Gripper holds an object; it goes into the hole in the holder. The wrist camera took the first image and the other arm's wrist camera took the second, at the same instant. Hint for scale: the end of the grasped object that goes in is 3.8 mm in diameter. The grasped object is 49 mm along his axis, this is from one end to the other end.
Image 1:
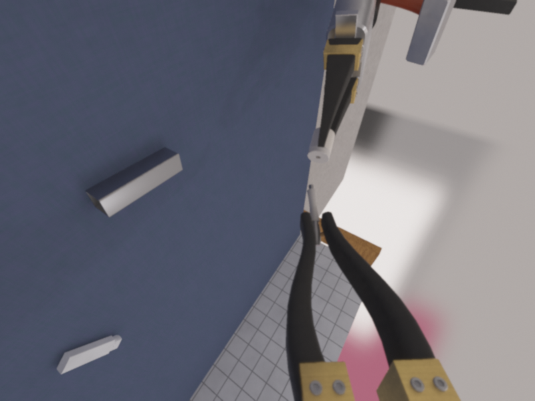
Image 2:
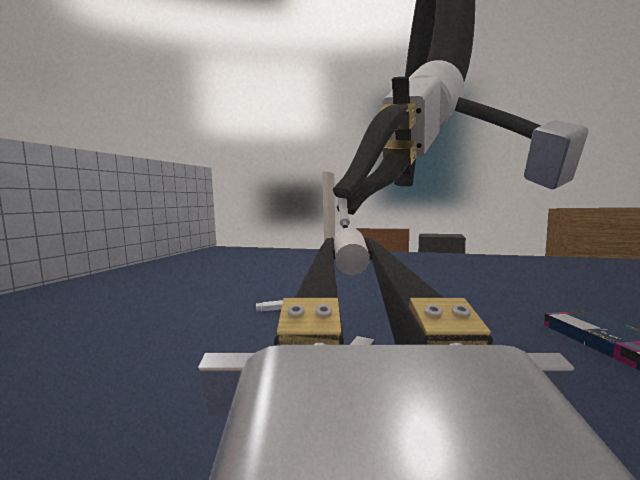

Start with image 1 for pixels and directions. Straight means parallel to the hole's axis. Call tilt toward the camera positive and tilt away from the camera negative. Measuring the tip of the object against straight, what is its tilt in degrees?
-3°
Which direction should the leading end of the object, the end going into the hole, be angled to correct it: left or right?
right
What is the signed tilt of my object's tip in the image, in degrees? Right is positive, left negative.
-18°
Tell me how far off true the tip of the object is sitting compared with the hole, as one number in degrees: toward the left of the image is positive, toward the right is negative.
18°
